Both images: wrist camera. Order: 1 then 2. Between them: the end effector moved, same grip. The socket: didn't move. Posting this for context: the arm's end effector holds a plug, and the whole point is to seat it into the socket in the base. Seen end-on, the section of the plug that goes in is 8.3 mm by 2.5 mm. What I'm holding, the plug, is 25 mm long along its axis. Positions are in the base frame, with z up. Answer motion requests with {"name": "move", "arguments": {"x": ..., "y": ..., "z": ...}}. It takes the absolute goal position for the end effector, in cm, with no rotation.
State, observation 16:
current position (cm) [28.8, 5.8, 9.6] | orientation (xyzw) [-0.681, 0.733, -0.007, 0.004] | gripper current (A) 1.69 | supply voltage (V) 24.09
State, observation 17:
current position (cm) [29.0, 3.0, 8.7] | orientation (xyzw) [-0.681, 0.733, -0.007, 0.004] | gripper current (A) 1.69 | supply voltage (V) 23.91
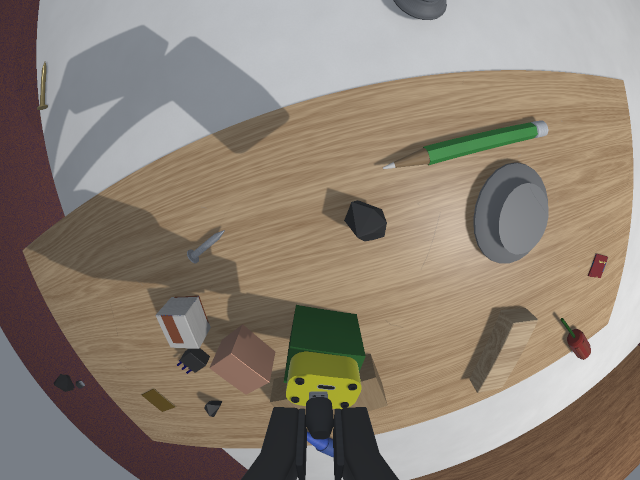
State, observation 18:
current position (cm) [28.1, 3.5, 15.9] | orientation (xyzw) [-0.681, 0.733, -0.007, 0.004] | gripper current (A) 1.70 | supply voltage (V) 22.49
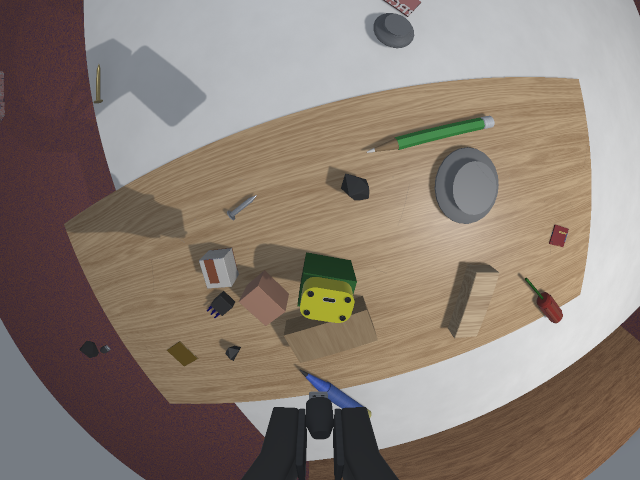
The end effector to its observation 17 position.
{"name": "move", "arguments": {"x": 29.0, "y": 3.0, "z": 8.7}}
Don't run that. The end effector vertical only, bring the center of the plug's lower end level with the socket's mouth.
{"name": "move", "arguments": {"x": 28.1, "y": 3.5, "z": 7.6}}
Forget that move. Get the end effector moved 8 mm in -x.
{"name": "move", "arguments": {"x": 27.3, "y": 3.5, "z": 15.9}}
